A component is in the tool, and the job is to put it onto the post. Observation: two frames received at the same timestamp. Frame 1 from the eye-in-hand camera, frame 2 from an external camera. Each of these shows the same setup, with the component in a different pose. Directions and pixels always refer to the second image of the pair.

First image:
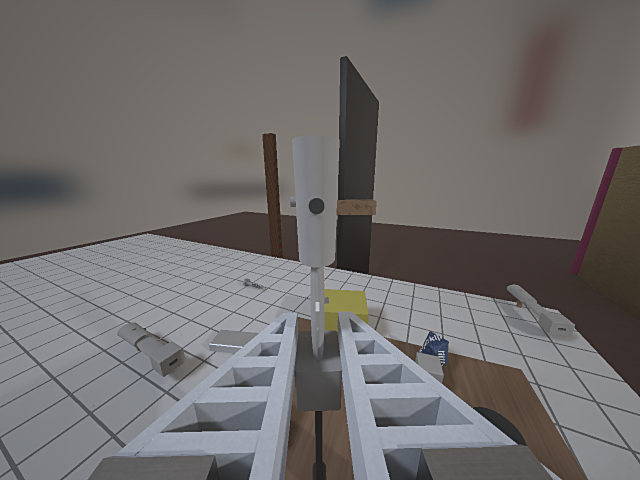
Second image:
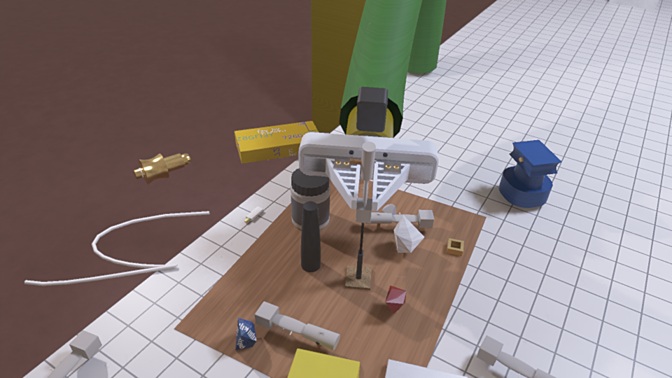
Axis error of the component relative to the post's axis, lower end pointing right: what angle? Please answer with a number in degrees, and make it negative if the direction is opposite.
0.0
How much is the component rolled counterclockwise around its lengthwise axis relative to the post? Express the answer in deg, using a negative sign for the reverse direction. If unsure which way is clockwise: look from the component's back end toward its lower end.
0.0
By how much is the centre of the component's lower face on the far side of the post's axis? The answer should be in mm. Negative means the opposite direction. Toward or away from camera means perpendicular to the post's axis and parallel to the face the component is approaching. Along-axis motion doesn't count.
0
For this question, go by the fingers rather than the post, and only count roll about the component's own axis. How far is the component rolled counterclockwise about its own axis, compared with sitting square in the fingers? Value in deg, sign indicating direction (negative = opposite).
0.0
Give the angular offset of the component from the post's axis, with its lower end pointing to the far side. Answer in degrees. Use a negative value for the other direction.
0.0

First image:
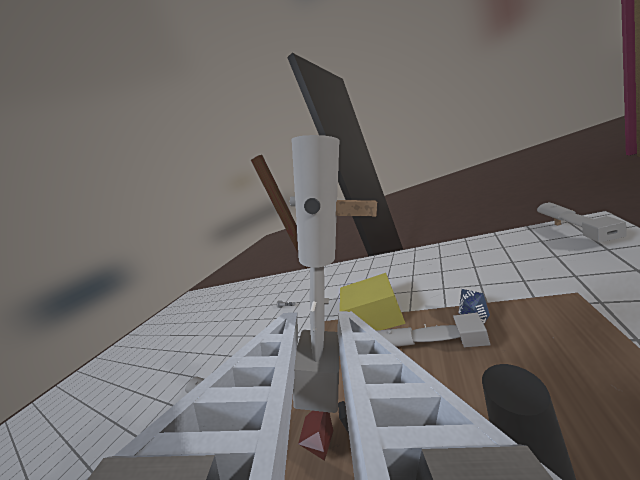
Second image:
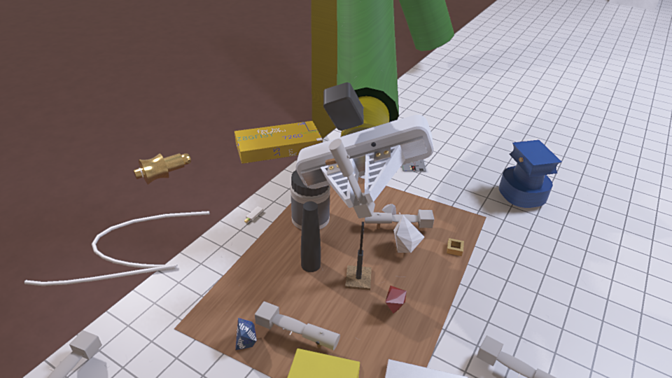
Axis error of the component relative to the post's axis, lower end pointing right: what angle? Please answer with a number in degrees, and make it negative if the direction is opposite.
23.7
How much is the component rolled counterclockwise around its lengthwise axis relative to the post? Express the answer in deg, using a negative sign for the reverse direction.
-7.4
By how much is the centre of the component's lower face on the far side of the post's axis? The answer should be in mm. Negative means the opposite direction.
1
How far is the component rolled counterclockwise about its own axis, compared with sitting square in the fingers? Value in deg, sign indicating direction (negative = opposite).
-7.4

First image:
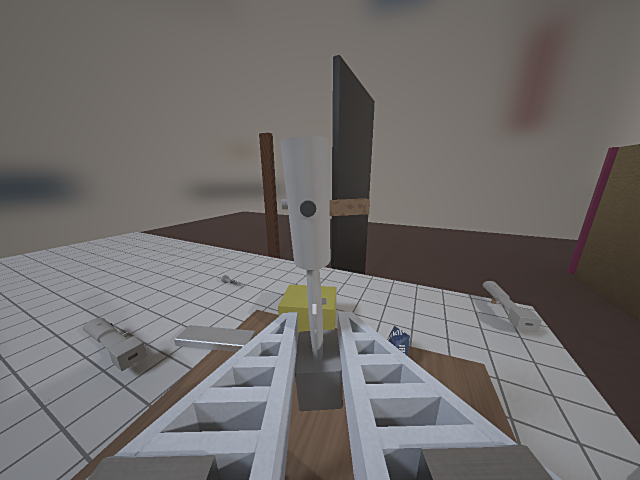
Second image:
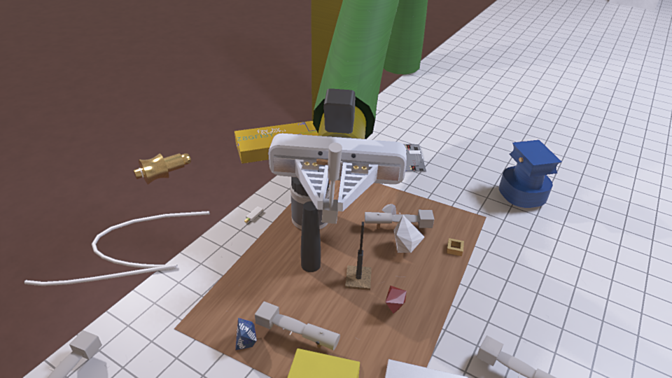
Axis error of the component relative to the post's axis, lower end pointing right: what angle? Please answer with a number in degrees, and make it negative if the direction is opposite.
-2.4
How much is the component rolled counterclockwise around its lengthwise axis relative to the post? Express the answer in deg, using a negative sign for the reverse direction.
0.5
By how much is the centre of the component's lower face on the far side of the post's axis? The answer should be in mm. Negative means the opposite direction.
2
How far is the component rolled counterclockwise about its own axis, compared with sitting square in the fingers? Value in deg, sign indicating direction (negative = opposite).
0.5
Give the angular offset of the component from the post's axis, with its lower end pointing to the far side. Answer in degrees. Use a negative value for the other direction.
-1.3
